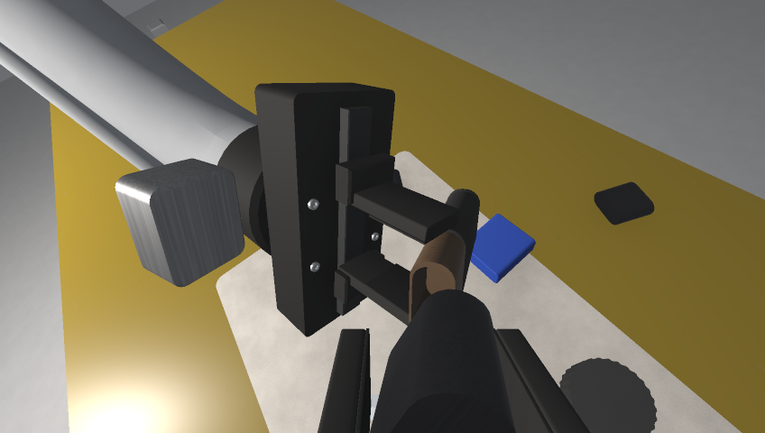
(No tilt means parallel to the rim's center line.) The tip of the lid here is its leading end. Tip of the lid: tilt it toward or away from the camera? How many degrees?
Toward, 7°

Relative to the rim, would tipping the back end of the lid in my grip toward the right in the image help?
No

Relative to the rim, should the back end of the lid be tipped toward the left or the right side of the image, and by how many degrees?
Toward the left side, 8 degrees

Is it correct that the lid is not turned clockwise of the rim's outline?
No

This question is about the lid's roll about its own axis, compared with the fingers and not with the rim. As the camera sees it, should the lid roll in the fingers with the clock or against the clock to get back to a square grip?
against the clock

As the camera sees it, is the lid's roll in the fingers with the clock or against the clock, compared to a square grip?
with the clock

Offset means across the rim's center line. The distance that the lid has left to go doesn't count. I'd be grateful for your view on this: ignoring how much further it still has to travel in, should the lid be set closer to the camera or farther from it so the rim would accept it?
farther

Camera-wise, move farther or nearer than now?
Farther

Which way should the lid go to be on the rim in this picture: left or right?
left

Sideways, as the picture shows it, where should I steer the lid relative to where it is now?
Further left
